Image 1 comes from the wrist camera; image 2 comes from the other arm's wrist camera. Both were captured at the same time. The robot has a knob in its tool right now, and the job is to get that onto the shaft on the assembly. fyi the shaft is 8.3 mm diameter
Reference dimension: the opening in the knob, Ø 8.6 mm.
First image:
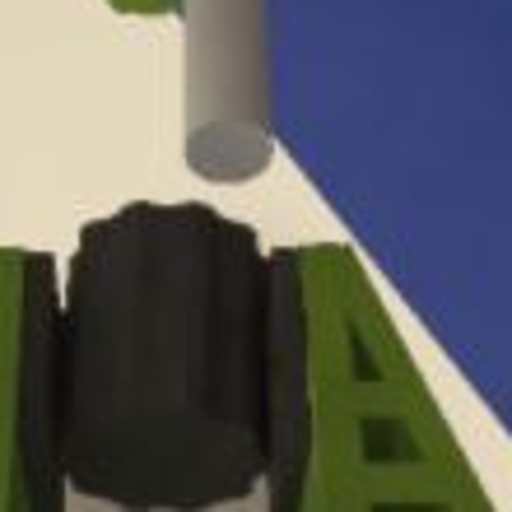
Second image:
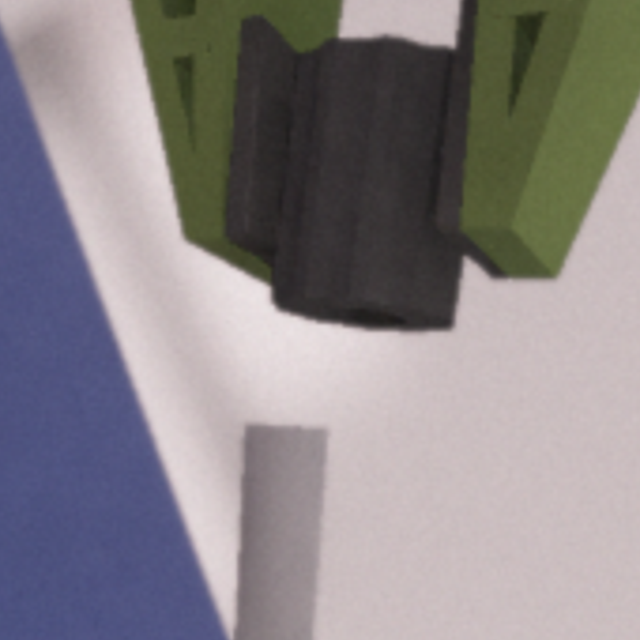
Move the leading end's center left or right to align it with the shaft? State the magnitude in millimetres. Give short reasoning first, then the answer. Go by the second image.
Leading end at (362, 316), shaft at (286, 425)
Gap along the axis ≈ 10.3 mm
Pushed straight on, it lands at (353, 429)
Its miss has a component of 66.7 px right
Scale that way ≈ 10.23 px/mm
Offset = 66.7 / 10.23 = 6.5 mm
Answer: Left, 6.5 mm
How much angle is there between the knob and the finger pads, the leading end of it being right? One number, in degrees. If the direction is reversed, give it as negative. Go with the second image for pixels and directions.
-3
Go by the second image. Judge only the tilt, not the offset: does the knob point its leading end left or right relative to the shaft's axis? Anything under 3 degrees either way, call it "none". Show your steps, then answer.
Leading end at (362, 316)
20 mm back along its center line: (394, 81)
If it were straight, that would be at (380, 76)
The difference has a component of 14.0 px right
At about 11.1 px/mm, that's 14.0 / 11.1 = 1.3 mm
Its tail end leans asin(1.3 / 20) = 4° that way, so its leading end points left
Answer: Left
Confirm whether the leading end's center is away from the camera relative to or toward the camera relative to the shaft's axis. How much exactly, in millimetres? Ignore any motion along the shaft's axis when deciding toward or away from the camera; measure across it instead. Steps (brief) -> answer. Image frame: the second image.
The second image: leading end at (362, 316), shaft at (286, 425)
The first image: leading end at (169, 264), shaft at (228, 152)
Let g be the gap along the axis, d the offset away from the second image's camera, and s the offset to the right in the second image
s ≈ 6.5 mm
In the second image it looks 10.3 mm out along the axis: 1.0 g = 10.3
In the first image it looks 9.7 mm out along the axis: 0.69 g + 0.68 d + 0.26 s = 9.7
Solving: g = 10.3 mm, d = 1.3 mm
Answer: Away, 1.3 mm
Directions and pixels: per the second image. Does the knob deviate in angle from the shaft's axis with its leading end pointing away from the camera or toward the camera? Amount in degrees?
Toward, 3 degrees
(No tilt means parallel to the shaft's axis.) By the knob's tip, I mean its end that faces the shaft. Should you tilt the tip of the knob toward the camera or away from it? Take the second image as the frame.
away
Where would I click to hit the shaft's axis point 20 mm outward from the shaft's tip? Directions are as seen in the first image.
(234, 320)
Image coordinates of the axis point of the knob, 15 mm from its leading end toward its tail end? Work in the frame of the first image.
(163, 406)
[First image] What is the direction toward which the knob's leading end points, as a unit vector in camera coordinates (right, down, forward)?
[0.03, -0.85, 0.52]
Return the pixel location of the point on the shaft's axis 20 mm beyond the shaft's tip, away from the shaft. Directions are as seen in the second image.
(300, 196)
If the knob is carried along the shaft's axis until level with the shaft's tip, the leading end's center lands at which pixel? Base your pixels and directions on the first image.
(170, 182)
